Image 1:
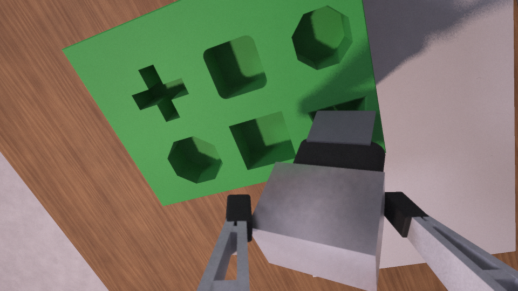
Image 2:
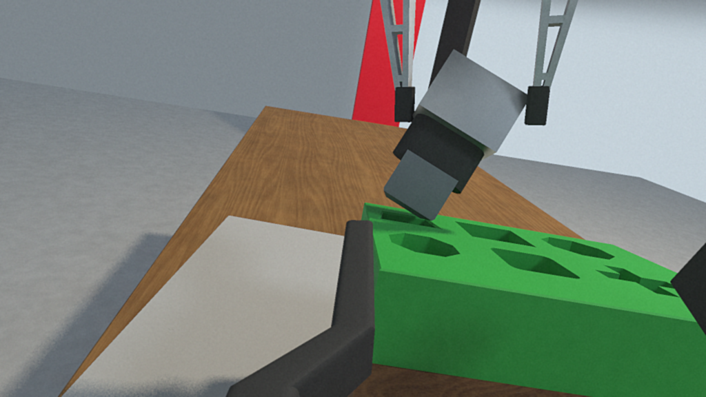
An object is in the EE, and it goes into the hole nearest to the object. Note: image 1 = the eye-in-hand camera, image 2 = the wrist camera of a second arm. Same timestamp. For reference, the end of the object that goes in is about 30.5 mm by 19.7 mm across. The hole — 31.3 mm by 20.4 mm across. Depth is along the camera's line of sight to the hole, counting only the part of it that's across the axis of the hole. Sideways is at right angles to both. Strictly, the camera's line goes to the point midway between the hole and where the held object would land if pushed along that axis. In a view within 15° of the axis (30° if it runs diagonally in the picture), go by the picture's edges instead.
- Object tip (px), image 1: [347, 123]
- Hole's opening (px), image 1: [340, 121]
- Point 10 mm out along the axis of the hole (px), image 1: [344, 128]
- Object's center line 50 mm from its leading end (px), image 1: [328, 197]
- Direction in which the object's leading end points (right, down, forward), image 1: [0.36, -0.71, 0.61]
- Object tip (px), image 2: [405, 206]
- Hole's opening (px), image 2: [407, 218]
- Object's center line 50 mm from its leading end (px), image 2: [453, 128]
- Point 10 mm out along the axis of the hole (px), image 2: [410, 200]
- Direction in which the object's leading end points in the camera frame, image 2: [-0.54, 0.84, -0.07]
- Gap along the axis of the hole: 6.5 mm
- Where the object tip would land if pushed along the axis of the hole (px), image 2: [402, 218]
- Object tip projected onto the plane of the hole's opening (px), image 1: [344, 119]
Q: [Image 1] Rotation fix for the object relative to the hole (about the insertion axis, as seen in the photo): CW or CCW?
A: CCW
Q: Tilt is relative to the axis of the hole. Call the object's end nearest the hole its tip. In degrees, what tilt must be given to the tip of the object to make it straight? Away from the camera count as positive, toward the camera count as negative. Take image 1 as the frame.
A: +8°
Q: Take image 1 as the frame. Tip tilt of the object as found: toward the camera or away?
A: As found, the tip is tilted 8° toward the camera.
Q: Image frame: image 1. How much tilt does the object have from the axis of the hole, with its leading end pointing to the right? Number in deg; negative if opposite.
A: 25
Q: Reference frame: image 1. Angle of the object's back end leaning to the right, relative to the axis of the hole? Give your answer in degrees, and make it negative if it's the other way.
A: -25
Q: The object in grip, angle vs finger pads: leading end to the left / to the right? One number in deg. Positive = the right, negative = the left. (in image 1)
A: 24
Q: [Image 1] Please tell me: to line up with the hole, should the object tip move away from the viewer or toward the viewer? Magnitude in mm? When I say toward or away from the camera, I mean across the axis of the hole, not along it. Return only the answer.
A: Away, 0.3 mm
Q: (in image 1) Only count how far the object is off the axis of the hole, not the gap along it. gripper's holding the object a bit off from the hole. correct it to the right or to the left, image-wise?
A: to the left
